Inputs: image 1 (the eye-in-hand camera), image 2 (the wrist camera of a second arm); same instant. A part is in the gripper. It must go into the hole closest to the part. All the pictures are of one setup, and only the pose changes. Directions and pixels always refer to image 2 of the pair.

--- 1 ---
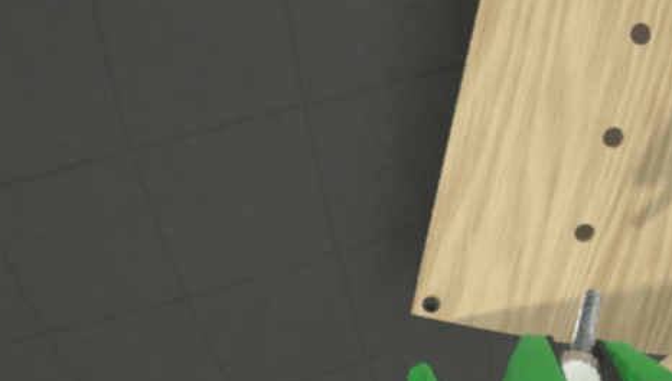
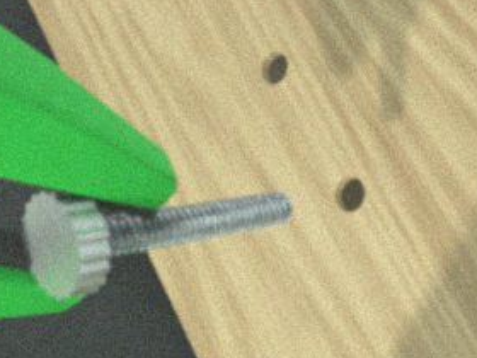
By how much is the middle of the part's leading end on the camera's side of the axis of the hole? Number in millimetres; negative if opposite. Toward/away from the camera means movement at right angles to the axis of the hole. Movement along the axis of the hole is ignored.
+5.8
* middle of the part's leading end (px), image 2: (282, 207)
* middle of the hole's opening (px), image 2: (349, 194)
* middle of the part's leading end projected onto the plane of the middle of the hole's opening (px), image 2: (371, 224)

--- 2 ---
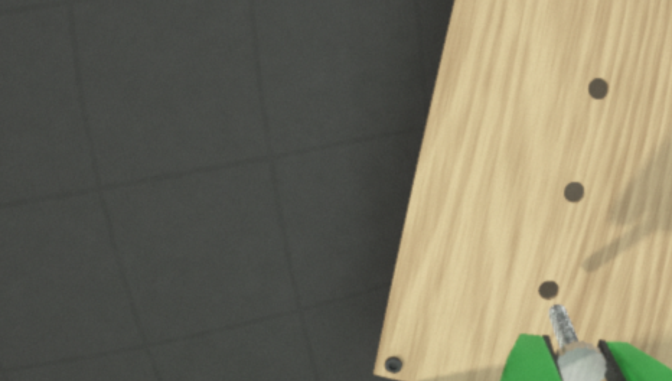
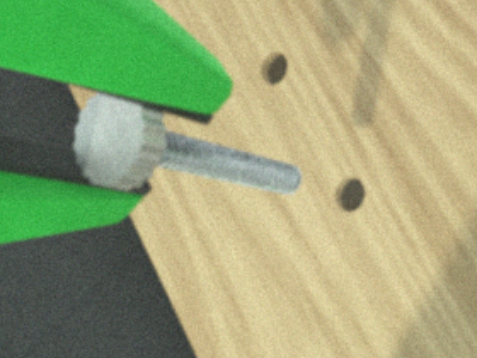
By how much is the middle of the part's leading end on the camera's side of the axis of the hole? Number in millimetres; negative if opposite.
0.0
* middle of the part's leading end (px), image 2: (290, 179)
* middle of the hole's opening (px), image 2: (349, 194)
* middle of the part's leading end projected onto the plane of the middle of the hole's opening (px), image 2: (349, 194)

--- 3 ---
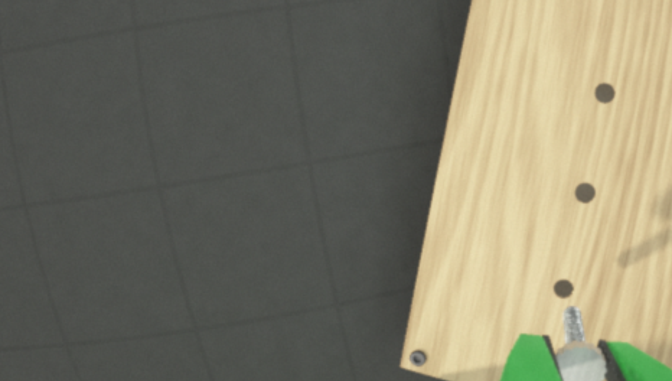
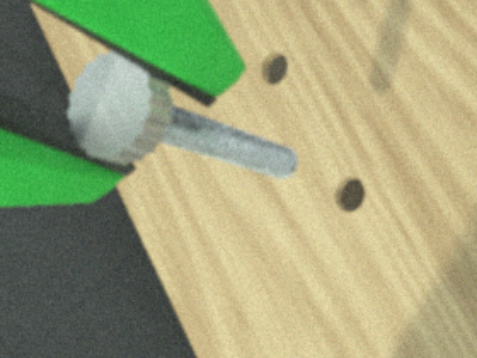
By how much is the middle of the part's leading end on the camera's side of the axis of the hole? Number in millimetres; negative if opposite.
+2.2
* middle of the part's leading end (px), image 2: (285, 163)
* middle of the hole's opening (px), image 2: (349, 194)
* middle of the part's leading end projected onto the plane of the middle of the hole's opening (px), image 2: (362, 184)

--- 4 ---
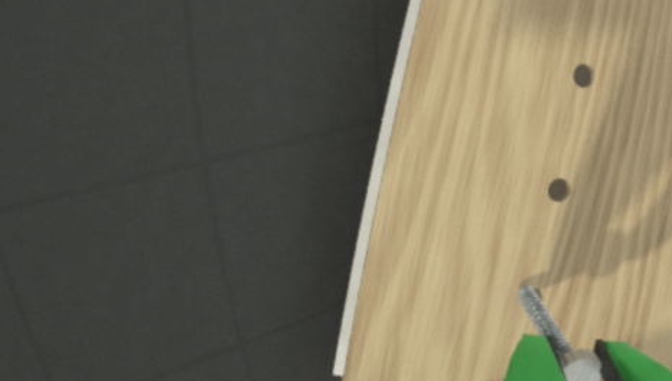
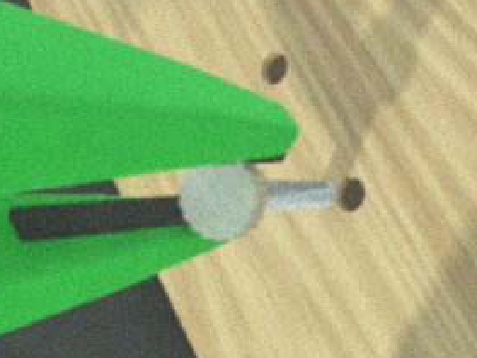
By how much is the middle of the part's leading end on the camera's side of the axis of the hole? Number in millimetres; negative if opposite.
-4.0
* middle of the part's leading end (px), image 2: (324, 194)
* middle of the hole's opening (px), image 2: (349, 194)
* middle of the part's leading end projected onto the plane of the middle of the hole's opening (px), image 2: (330, 195)

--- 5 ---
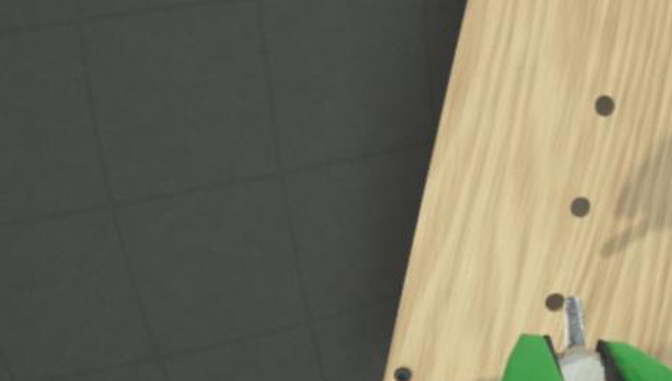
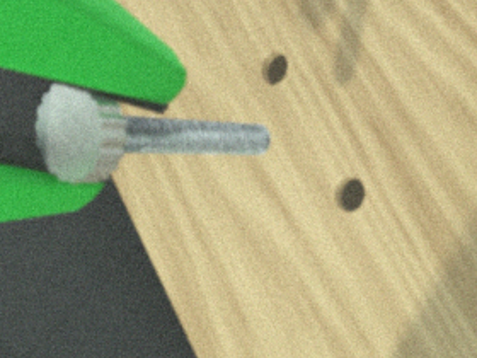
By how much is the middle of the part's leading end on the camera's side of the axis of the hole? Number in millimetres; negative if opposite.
-6.0
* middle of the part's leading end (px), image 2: (259, 139)
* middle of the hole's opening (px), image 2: (349, 194)
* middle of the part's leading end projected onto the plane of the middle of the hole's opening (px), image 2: (330, 160)

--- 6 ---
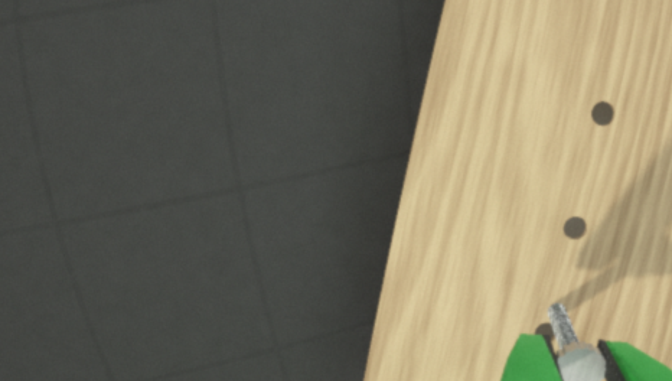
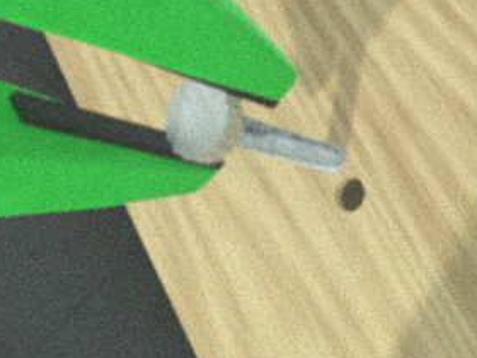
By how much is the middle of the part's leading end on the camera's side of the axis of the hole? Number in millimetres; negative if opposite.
-5.1
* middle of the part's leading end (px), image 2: (334, 160)
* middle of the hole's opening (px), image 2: (349, 194)
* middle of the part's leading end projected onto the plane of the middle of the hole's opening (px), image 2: (334, 160)
